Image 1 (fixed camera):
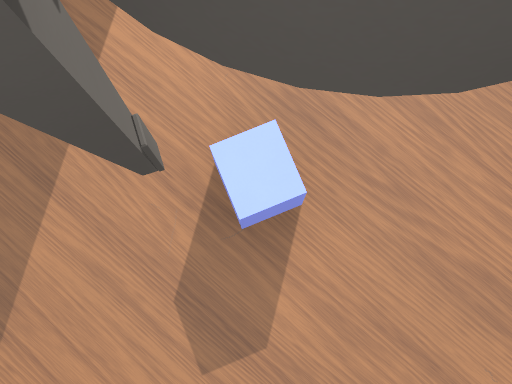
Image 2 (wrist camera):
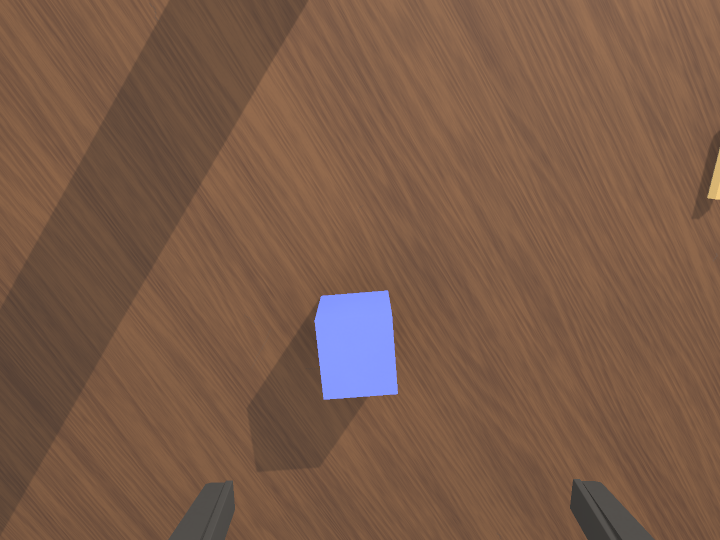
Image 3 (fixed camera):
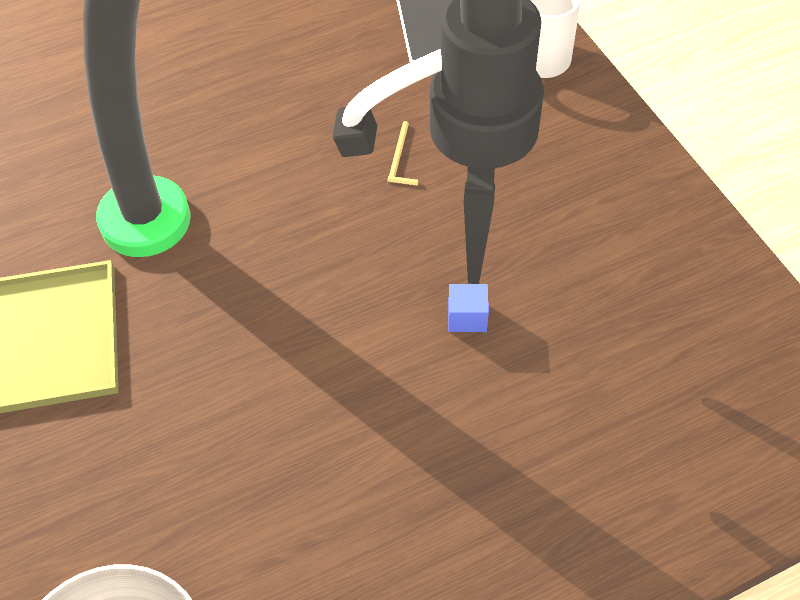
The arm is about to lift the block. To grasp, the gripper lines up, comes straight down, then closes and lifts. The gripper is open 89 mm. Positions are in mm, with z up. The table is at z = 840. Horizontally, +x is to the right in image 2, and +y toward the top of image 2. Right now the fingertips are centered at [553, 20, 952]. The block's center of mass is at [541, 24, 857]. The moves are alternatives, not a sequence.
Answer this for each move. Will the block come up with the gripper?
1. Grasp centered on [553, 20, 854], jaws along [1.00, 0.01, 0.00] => Yes
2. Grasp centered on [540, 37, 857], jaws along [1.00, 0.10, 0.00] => Yes
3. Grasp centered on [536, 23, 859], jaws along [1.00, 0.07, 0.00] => Yes
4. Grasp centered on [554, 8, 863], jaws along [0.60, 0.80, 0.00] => No
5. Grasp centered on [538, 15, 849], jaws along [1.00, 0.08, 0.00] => Yes
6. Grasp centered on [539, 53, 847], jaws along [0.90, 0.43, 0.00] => No
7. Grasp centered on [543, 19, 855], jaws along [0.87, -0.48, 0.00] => Yes
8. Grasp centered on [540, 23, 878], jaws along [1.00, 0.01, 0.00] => No
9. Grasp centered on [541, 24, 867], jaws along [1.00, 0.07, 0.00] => Yes
